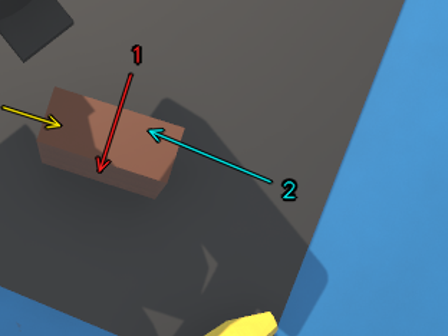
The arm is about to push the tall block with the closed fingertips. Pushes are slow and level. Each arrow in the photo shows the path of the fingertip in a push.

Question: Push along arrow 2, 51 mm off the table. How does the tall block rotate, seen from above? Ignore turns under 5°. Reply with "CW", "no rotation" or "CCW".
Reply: CCW
